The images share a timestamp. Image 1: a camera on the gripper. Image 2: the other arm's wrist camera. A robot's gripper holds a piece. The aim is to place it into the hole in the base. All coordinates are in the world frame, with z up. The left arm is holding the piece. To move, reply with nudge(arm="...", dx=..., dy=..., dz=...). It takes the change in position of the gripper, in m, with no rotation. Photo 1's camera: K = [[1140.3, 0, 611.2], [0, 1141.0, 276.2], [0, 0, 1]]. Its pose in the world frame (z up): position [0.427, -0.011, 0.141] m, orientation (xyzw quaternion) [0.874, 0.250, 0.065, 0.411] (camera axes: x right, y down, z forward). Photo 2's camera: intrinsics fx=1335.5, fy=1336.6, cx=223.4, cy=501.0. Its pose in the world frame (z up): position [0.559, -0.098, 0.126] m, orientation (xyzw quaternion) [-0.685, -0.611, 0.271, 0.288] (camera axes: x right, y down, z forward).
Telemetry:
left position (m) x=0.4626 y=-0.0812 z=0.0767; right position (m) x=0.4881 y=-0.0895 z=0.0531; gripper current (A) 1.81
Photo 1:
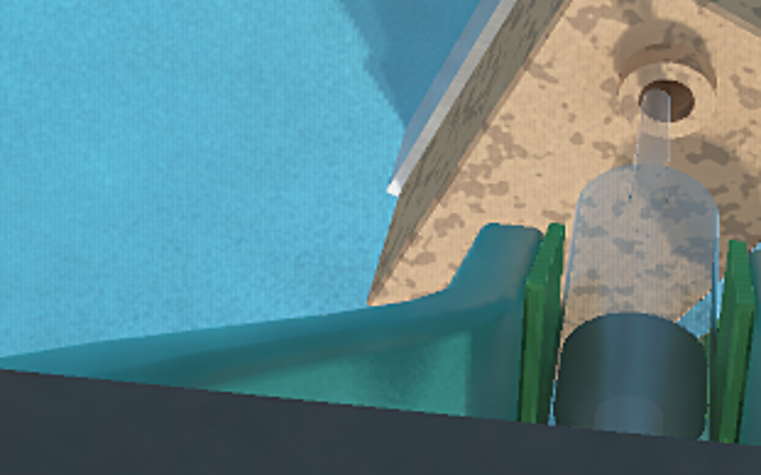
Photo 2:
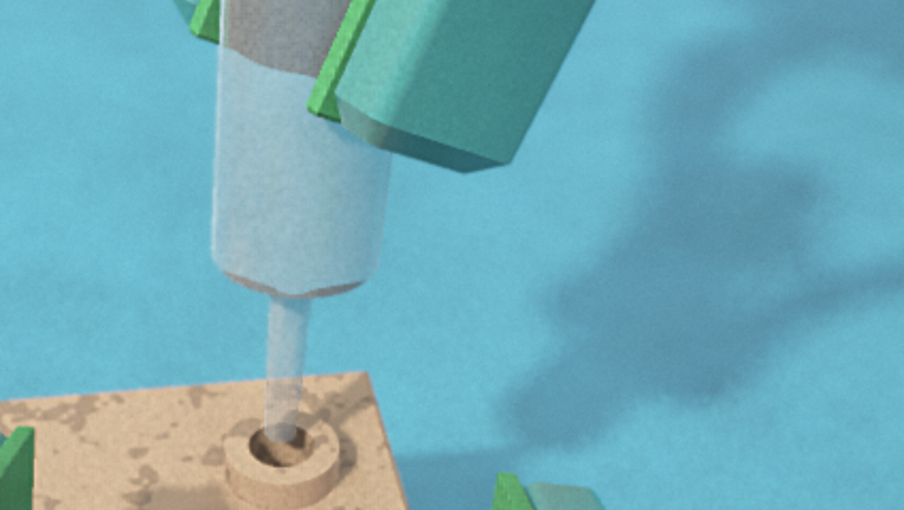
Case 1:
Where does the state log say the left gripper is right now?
x=0.4626 y=-0.0812 z=0.0767
